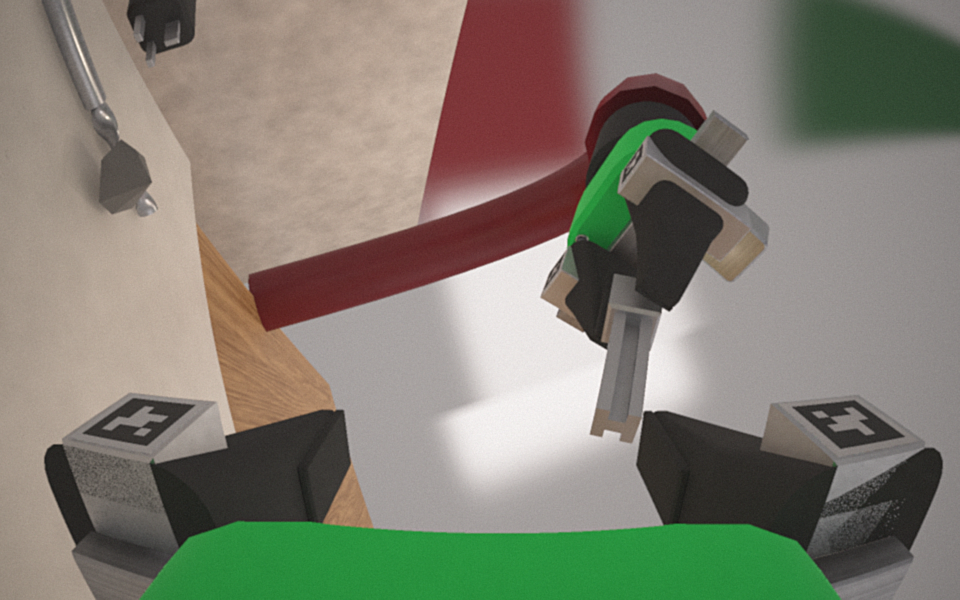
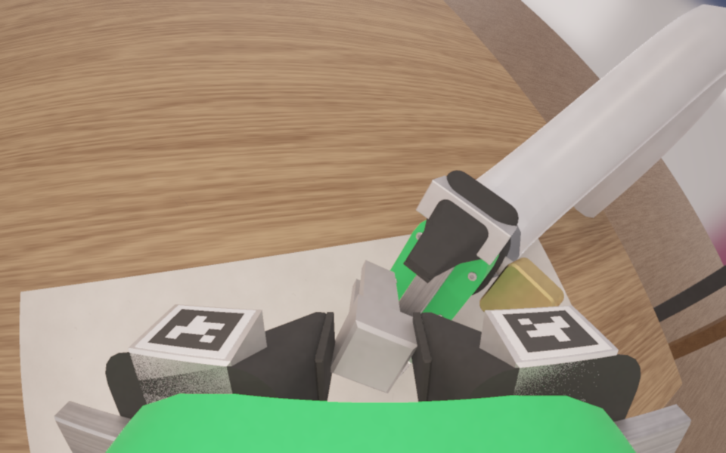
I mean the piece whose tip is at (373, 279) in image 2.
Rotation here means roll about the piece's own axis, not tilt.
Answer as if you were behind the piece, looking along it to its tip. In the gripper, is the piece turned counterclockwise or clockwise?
clockwise
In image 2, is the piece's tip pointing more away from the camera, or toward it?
away
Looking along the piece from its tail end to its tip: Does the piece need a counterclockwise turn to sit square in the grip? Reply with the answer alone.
yes
